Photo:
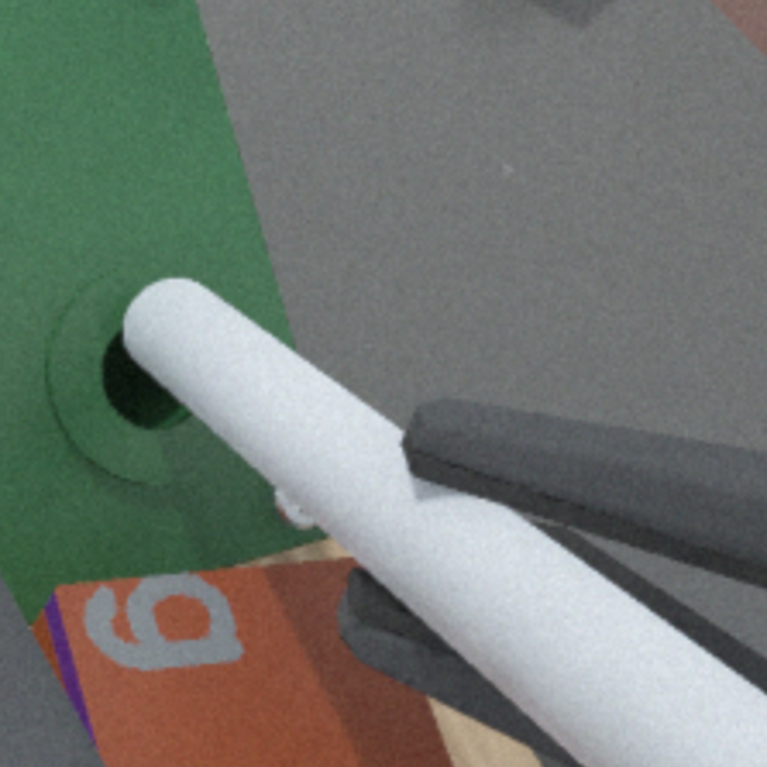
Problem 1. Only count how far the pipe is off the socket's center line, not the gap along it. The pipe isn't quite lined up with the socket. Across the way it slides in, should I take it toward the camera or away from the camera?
toward

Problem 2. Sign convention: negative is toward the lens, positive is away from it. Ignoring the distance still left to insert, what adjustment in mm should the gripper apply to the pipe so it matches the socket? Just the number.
-2.1

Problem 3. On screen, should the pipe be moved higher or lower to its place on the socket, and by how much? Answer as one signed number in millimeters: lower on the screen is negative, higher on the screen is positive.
-5.1 mm

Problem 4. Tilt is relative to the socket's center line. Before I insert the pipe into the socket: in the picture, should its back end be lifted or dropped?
Lifted

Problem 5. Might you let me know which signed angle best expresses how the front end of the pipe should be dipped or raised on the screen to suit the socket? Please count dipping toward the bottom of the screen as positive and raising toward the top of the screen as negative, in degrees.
+22°

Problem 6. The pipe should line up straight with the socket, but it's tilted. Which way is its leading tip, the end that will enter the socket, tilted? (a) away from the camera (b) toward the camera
a

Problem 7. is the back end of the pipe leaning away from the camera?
no
